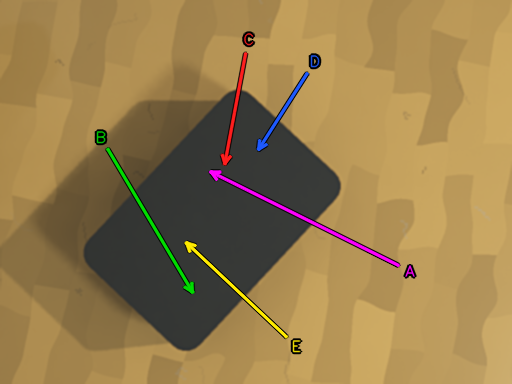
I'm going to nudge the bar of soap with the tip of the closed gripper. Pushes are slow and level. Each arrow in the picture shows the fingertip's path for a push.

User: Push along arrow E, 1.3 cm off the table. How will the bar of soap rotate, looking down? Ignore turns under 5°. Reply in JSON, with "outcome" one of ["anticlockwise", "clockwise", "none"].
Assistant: {"outcome": "clockwise"}
